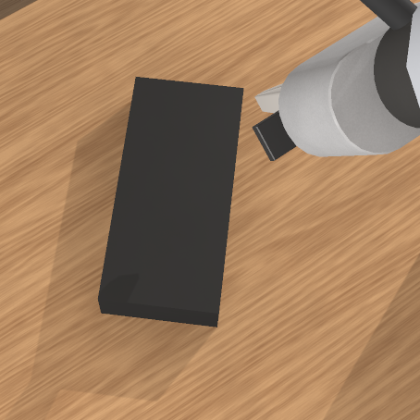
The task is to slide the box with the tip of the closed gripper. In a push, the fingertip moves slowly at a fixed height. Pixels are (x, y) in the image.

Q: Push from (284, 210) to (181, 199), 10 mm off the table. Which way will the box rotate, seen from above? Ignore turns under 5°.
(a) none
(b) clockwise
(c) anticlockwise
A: a
